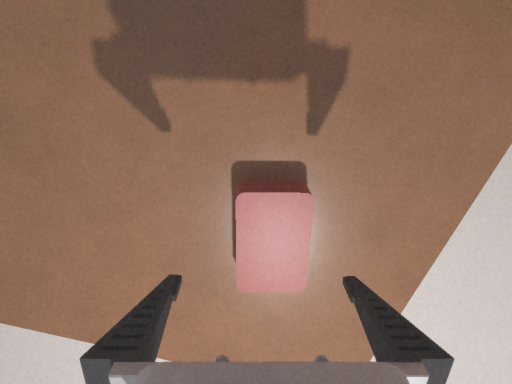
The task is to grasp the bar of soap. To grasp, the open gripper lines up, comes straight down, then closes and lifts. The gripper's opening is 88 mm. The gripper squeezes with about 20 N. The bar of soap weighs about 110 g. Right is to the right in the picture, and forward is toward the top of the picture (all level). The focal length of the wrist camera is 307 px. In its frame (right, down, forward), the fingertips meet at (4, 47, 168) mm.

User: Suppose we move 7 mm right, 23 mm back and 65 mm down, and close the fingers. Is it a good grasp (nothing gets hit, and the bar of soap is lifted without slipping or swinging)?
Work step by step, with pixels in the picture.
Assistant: Open fingertips: (210, 249) and (324, 250)
Their height above the table: 30 mm
Way in: clear.
Between the pads: nothing. They close 4 mm short of it.
Answer: No.

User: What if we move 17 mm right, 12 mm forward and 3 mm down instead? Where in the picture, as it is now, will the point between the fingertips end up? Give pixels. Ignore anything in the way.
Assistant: (294, 256)

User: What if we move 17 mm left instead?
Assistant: (232, 279)

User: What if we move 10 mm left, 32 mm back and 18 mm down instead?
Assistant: (245, 302)

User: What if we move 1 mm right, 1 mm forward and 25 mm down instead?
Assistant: (263, 251)

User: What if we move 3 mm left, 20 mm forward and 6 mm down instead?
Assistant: (257, 241)

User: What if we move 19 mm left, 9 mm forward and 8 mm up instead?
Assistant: (225, 274)

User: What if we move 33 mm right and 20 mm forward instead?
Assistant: (326, 246)
